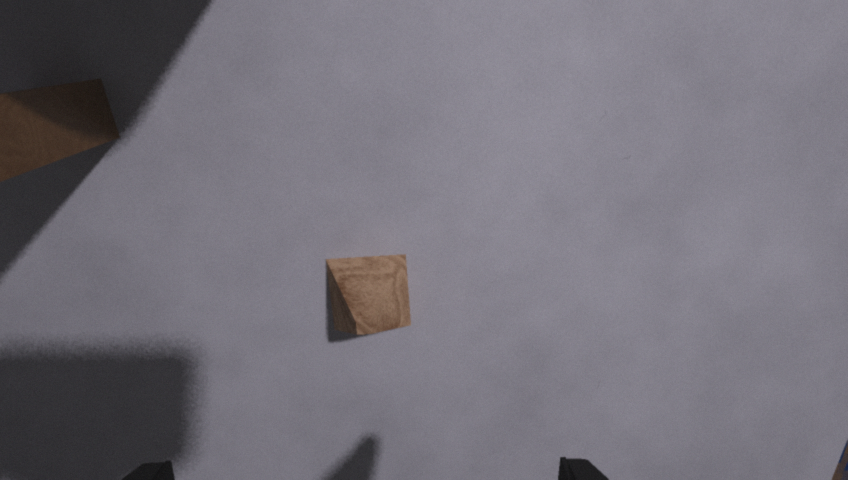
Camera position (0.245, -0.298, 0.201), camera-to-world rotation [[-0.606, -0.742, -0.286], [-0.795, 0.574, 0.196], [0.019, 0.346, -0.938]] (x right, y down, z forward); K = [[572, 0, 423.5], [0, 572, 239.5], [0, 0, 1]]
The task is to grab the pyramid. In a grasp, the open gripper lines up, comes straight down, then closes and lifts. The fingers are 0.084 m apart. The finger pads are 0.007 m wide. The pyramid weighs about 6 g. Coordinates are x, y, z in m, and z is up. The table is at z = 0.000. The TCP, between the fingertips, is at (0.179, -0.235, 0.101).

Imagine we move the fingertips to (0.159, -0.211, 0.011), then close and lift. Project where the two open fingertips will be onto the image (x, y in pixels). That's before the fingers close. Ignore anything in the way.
(260, 366) and (479, 364)

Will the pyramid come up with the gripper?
No

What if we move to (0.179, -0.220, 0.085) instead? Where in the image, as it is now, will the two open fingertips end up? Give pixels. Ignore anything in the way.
(155, 456) and (492, 453)
